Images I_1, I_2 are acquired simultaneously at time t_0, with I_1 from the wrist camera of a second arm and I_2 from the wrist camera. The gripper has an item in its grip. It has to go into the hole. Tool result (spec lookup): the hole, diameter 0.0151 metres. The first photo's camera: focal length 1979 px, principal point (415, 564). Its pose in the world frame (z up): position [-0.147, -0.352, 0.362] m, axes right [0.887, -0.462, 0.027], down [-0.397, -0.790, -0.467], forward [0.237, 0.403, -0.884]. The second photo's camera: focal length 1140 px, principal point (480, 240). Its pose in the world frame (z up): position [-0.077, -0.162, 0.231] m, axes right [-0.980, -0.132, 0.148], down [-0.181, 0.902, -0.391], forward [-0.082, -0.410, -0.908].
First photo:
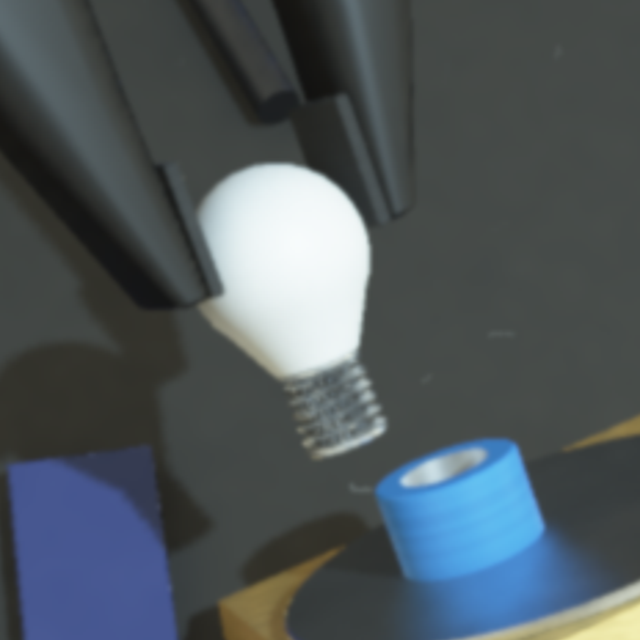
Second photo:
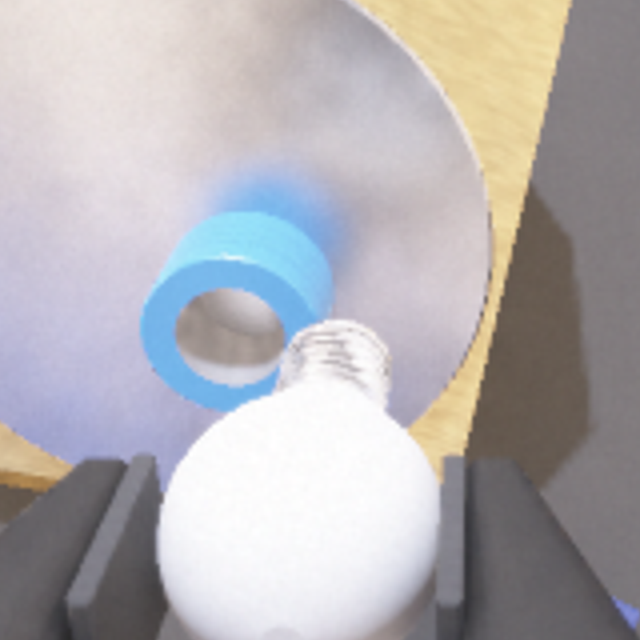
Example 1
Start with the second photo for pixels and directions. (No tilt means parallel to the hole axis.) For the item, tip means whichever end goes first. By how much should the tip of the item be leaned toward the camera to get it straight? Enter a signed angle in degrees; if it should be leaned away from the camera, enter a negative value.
-2.5°
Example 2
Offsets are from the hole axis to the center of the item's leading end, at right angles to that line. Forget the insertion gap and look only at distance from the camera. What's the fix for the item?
Move it away from the camera.
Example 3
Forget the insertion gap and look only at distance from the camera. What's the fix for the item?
Move it away from the camera.
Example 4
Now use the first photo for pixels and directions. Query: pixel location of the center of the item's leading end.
(348, 441)
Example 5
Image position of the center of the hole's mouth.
(444, 467)
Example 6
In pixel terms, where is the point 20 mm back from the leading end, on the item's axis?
(302, 324)
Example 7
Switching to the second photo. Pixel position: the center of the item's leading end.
(338, 364)
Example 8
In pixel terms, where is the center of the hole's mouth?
(230, 337)
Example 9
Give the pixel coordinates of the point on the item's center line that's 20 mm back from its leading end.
(318, 465)
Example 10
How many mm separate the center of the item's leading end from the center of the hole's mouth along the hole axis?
11.8 mm
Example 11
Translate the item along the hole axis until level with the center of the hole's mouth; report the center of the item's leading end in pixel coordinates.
(348, 319)
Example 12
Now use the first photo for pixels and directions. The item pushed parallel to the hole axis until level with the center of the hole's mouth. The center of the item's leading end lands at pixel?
(373, 508)
